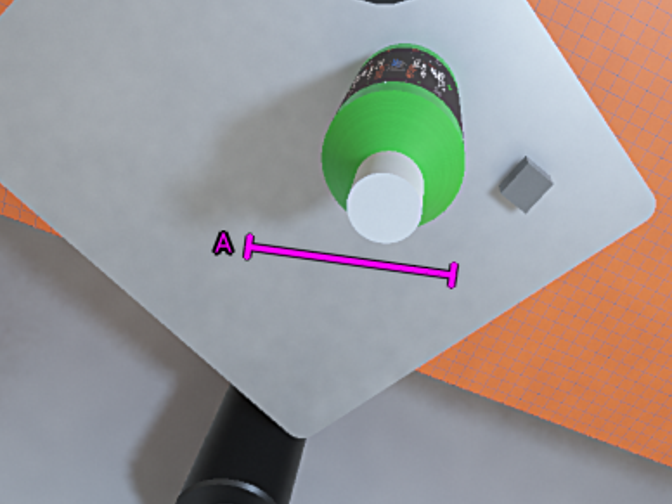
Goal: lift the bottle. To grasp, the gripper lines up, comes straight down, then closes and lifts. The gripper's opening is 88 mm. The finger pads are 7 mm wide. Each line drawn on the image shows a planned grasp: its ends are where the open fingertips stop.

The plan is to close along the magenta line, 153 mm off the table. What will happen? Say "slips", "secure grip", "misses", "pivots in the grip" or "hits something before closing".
misses
